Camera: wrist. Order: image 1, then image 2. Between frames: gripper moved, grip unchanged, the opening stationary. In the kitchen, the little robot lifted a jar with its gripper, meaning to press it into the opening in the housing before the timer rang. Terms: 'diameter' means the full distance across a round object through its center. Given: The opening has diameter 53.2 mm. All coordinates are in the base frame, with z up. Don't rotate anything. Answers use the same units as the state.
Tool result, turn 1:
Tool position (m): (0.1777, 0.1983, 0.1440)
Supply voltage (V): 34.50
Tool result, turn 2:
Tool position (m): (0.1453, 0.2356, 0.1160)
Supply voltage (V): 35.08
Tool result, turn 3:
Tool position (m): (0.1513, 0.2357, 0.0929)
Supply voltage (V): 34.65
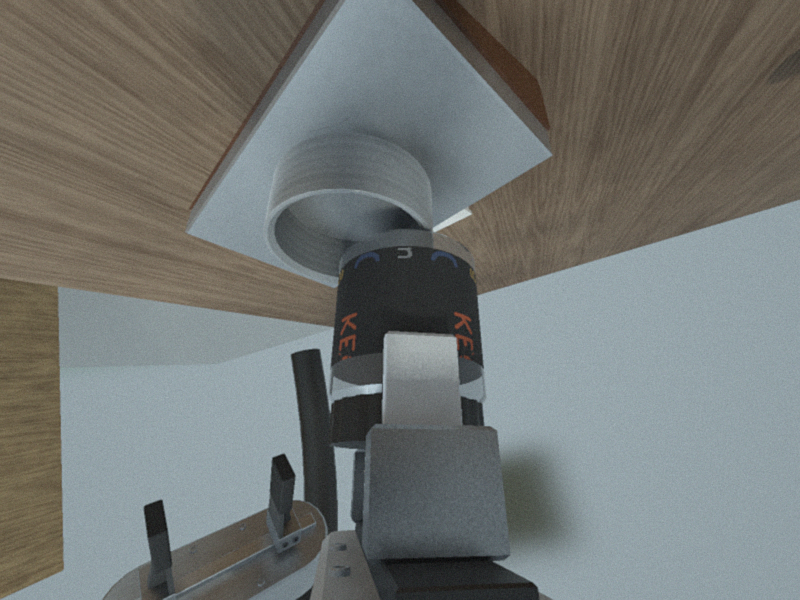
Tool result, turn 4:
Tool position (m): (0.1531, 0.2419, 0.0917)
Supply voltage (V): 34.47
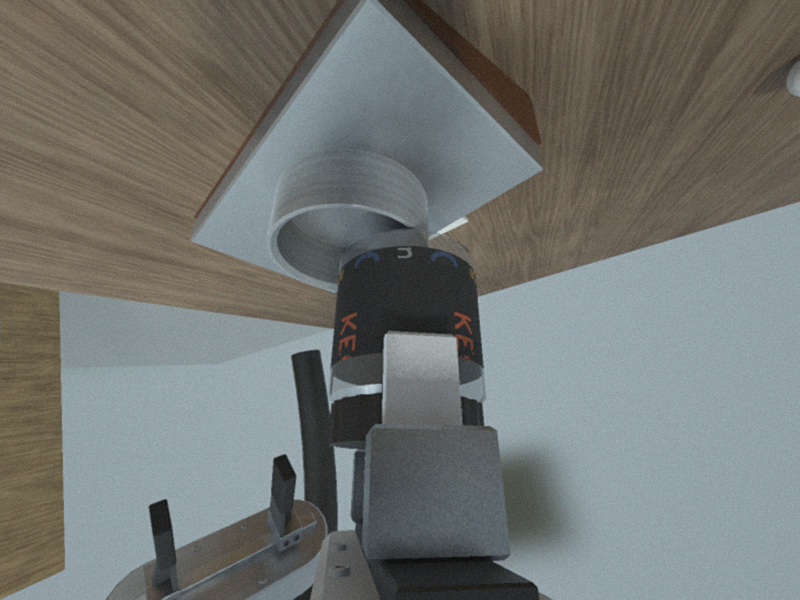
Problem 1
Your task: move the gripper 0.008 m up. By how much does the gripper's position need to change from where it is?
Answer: (0.0000, 0.0000, 0.0080)
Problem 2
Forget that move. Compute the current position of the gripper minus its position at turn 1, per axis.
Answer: (-0.0246, 0.0436, -0.0523)
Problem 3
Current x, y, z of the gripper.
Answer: (0.1531, 0.2419, 0.0917)
